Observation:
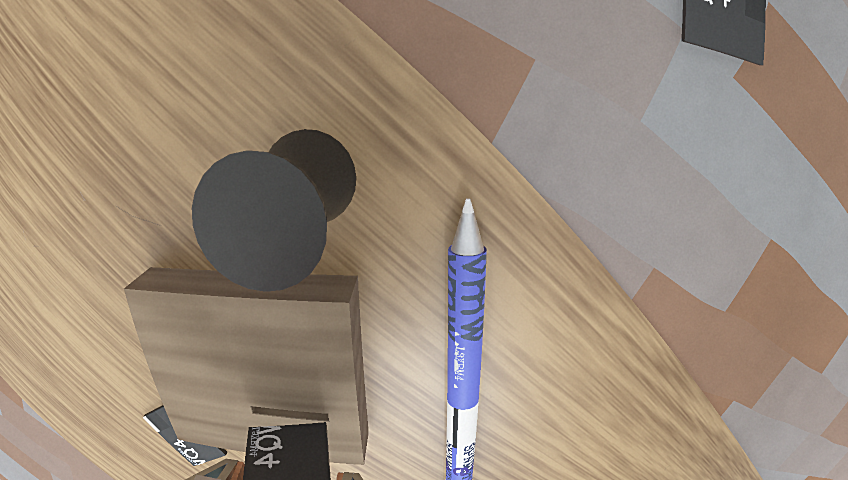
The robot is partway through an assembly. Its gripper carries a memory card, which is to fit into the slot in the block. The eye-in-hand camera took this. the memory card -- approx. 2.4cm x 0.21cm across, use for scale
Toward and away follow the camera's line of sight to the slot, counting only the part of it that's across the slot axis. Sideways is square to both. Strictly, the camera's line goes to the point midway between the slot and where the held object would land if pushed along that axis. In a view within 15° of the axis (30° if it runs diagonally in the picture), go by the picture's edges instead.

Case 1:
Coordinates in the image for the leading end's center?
(287, 426)
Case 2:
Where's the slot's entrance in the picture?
(289, 414)
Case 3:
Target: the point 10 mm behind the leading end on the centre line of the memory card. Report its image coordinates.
(286, 452)
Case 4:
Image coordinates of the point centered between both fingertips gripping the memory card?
(291, 473)
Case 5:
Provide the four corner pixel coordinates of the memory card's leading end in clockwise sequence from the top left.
(248, 426), (326, 421), (327, 426), (250, 431)
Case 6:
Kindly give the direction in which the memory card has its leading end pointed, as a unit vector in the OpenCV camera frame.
[-0.21, -0.39, 0.89]
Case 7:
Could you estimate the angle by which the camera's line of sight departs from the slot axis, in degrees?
48
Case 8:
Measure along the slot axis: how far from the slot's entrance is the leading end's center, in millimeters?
4.1 mm
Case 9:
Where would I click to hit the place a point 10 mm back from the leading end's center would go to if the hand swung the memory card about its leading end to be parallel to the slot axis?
(279, 450)
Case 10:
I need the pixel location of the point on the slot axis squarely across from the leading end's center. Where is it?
(285, 423)
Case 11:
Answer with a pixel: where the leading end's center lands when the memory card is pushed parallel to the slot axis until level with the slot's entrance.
(290, 417)
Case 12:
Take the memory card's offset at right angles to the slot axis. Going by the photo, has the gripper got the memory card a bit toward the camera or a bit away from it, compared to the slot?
A bit away from the camera, 1.3 mm.
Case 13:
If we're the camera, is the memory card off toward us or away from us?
away from us
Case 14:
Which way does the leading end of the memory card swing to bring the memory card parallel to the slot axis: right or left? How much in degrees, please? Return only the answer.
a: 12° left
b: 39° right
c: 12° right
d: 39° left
c
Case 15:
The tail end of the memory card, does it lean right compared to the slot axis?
Yes
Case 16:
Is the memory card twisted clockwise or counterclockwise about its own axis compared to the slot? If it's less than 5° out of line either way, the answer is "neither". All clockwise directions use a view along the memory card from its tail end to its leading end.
neither
